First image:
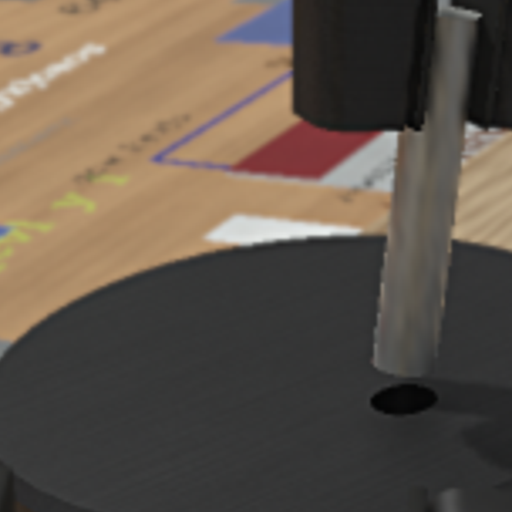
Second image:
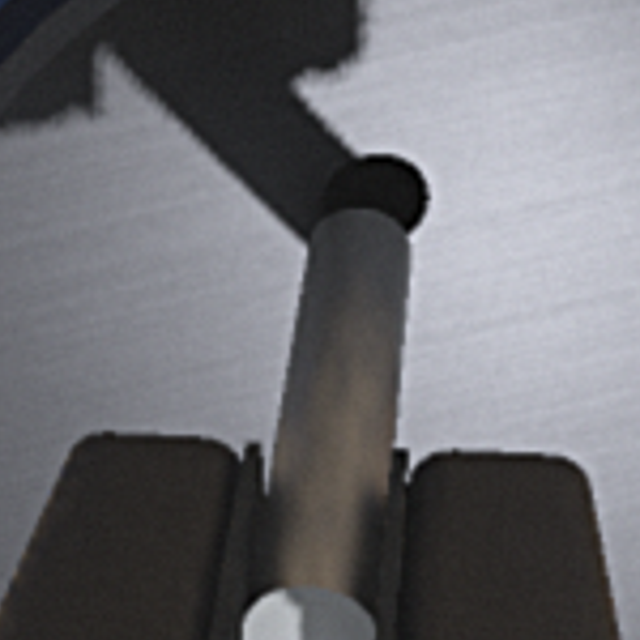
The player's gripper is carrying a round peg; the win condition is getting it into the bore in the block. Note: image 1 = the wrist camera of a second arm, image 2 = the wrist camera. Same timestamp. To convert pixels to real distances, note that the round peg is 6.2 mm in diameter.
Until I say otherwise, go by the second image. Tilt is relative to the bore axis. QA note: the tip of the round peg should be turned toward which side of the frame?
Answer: Left
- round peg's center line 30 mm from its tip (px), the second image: (317, 581)
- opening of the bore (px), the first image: (403, 399)
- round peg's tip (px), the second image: (360, 253)
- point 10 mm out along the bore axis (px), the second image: (402, 287)
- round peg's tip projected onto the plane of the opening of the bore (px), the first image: (405, 388)
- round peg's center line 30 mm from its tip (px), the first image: (441, 57)
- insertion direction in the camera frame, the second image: [-0.19, -0.59, 0.79]

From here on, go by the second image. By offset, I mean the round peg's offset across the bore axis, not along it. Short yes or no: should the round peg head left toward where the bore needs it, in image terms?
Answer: No
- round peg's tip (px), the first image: (404, 365)
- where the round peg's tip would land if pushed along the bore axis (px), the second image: (354, 232)

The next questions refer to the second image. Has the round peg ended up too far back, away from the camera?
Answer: Yes
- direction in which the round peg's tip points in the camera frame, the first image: [-0.10, 0.90, 0.42]
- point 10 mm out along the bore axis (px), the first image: (396, 306)
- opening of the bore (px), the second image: (375, 201)

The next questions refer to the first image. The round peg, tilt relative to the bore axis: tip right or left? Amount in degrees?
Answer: left, 11°
